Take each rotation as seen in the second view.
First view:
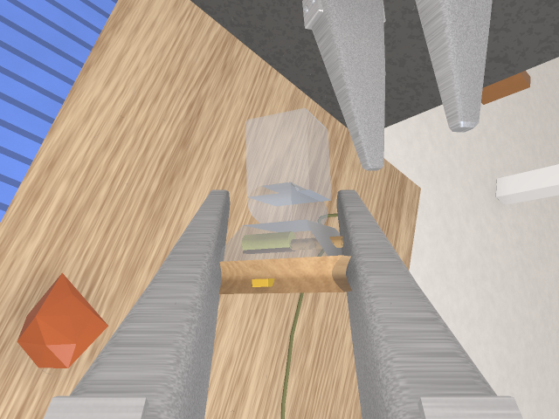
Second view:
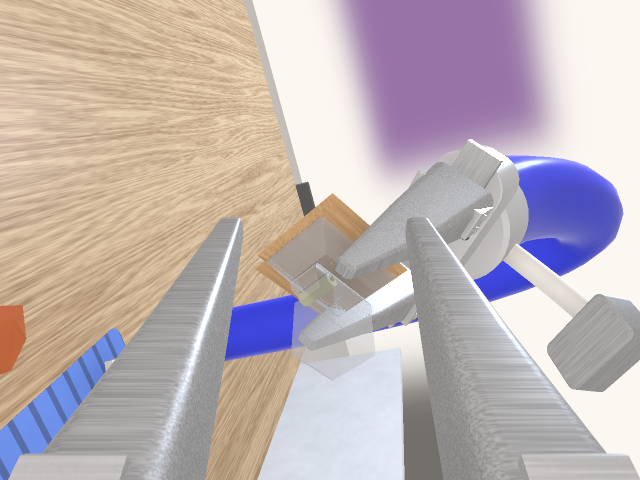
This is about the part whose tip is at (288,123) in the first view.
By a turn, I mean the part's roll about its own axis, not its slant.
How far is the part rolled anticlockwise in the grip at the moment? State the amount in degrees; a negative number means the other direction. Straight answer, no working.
-24
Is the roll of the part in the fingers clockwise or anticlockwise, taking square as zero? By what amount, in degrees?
clockwise, 24 degrees
